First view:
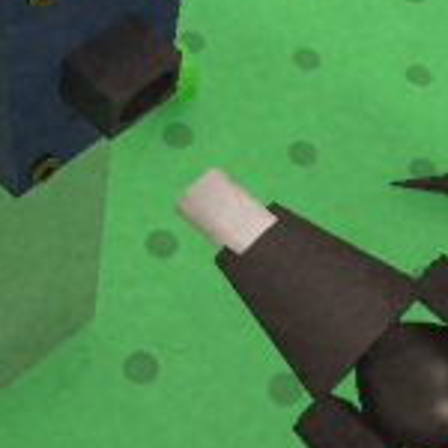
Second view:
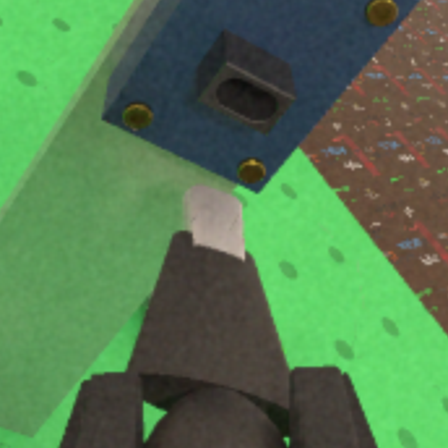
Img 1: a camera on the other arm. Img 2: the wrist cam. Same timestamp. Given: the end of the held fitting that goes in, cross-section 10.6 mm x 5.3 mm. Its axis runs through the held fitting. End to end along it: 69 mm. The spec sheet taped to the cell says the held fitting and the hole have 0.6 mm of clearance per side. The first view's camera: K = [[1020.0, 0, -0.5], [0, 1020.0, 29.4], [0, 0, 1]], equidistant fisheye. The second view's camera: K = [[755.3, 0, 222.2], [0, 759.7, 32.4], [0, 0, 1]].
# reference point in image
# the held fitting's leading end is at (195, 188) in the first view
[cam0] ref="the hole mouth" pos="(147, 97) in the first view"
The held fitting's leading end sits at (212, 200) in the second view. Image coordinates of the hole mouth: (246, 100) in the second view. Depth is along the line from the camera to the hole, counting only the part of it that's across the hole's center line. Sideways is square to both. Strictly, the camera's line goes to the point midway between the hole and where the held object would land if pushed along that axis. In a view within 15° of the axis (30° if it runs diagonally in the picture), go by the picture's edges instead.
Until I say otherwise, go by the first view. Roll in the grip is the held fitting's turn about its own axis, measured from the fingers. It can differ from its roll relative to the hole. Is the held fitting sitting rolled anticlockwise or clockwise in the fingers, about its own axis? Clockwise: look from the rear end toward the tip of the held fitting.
Clockwise
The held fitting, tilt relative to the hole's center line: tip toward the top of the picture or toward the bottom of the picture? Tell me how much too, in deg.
0 degrees
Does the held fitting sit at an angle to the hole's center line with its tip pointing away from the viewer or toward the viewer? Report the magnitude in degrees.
0 degrees
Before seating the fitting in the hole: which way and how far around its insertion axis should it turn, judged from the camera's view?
clockwise 6°
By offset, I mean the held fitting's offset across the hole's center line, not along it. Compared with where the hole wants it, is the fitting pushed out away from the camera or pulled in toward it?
Pushed out
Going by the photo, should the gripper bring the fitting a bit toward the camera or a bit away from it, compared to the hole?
A bit toward the camera, 13 mm.
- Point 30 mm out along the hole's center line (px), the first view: (291, 219)
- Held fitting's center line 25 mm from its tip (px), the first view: (309, 287)
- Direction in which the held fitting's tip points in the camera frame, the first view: [-0.63, -0.56, 0.54]
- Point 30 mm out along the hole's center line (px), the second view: (258, 219)
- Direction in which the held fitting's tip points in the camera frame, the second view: [-0.03, -0.49, 0.87]
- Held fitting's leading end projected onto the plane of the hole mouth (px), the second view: (212, 159)
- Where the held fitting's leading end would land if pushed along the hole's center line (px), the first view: (147, 146)
